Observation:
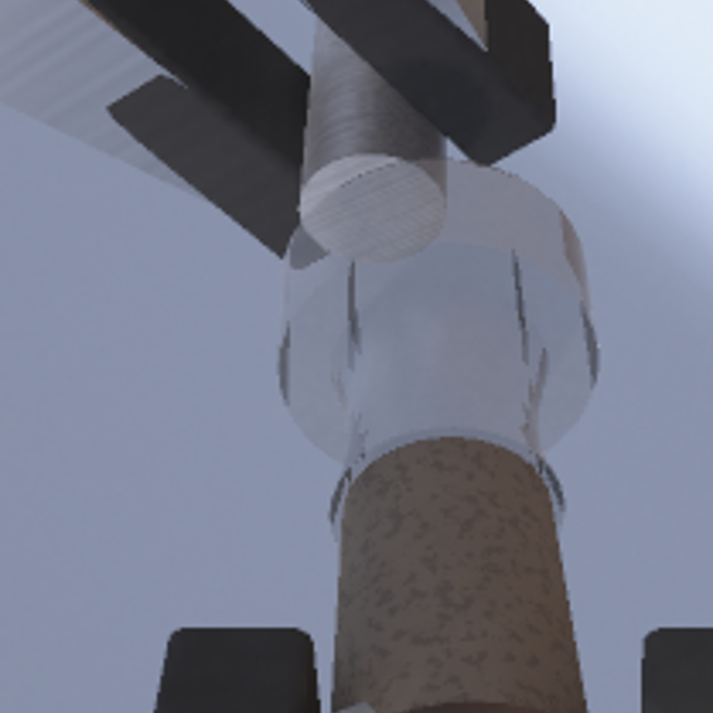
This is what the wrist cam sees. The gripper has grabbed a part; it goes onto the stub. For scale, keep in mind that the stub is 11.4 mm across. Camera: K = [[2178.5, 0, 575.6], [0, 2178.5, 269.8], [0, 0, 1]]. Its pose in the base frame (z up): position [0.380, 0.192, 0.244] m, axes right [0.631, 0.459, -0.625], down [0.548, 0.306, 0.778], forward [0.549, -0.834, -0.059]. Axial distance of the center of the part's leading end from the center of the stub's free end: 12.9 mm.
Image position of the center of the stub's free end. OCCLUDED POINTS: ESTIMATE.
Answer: (372, 210)

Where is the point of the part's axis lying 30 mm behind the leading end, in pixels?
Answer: (451, 583)

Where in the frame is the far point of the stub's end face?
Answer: (371, 263)

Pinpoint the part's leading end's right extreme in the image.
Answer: (585, 282)

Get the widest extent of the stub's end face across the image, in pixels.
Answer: 147 px

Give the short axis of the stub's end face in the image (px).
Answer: 108 px

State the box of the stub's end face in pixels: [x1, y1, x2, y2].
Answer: [299, 155, 445, 263]

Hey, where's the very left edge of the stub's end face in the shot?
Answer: (299, 207)

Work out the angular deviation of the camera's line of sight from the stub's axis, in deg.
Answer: 42°

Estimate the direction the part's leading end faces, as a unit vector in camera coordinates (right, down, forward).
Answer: [-0.09, -0.62, 0.78]

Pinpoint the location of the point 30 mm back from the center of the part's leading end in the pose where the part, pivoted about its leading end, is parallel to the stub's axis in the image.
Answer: (427, 614)

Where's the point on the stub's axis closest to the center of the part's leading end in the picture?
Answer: (366, 327)

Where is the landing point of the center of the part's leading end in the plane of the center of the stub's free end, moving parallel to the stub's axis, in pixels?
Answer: (437, 163)

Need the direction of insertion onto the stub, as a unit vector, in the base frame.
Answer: [0.00, -0.83, -0.56]

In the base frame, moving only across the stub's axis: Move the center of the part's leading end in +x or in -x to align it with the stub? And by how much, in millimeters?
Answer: +x, 0.3 mm

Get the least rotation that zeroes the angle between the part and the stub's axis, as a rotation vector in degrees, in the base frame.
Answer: [6, 1, -2]

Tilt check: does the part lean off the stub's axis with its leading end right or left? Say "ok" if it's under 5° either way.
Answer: ok

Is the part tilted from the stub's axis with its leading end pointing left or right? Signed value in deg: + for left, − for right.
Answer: 3

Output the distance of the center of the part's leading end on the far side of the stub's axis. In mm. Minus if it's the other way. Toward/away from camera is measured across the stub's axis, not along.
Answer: -5.1

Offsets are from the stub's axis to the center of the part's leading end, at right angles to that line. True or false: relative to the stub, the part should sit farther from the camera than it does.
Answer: True

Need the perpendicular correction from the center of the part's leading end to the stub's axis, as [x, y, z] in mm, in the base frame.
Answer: [0.3, -3.9, 5.8]

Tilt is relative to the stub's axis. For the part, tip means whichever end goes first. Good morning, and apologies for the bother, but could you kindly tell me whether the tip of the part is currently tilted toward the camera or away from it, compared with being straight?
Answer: Away

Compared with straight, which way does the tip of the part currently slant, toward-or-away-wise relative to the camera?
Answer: Away from the camera
